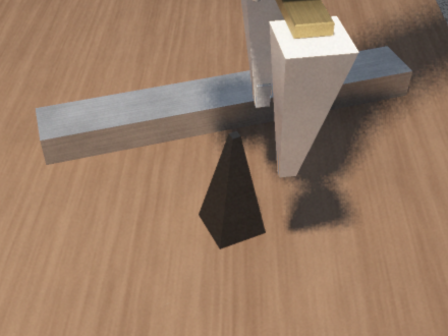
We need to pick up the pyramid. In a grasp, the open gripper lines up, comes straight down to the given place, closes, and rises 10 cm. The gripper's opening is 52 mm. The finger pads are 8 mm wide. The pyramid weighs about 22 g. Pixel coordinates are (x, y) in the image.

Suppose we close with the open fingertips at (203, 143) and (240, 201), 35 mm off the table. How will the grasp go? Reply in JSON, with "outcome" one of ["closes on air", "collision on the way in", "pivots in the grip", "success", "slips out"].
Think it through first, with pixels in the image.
Way in: clear.
The fingers overlap it by 33 mm from their tips.
Width at the pads: 16 mm
Once gripped, the pads press on it about 10° from head-on.
Weight: about 22 g
Center of mass: (232, 200), 3 mm horizontally from the middle of where it's gripped
The pads can hold that.
Answer: {"outcome": "success"}
